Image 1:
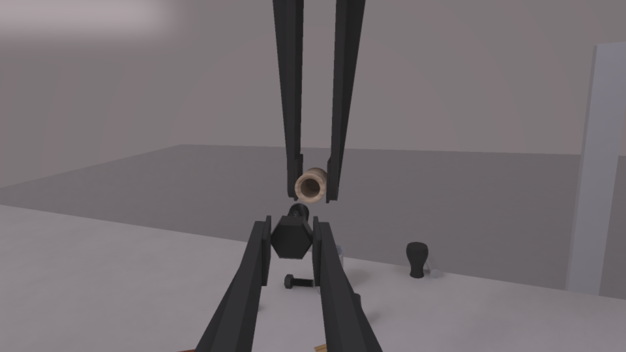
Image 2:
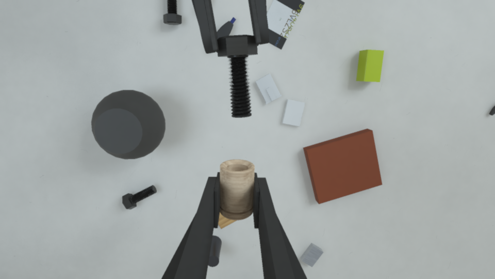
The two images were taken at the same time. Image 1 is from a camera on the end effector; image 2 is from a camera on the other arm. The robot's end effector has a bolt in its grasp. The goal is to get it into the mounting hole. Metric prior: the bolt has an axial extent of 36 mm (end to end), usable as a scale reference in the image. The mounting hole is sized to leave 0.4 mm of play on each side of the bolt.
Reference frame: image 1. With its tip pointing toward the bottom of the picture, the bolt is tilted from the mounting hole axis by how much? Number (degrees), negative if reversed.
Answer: -4

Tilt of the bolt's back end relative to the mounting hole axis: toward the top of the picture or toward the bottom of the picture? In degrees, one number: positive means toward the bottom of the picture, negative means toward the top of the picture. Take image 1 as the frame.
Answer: 4

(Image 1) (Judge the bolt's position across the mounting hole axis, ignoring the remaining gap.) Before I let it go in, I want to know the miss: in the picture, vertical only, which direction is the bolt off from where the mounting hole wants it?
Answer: Down

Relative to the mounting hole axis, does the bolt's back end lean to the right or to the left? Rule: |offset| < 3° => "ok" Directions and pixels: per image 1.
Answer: Right

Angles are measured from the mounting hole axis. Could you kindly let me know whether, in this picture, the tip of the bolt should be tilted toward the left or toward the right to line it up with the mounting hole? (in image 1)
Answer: The tip should be tilted toward the right.
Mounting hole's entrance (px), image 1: (309, 188)
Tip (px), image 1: (299, 212)
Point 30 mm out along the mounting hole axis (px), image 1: (299, 201)
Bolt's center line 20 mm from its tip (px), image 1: (294, 227)
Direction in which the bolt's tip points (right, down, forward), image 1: [0.06, -0.23, 0.97]
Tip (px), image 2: (241, 116)
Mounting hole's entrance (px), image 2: (237, 165)
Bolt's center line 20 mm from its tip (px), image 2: (238, 72)
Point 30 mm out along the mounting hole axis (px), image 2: (238, 101)
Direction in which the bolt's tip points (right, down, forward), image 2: [0.06, 0.97, 0.23]
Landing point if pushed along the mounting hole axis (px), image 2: (240, 159)
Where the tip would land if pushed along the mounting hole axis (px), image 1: (306, 202)

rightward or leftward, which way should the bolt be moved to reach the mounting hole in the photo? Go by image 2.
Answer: leftward

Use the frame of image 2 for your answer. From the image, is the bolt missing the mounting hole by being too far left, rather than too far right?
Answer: No

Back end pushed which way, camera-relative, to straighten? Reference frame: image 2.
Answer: Toward the camera.
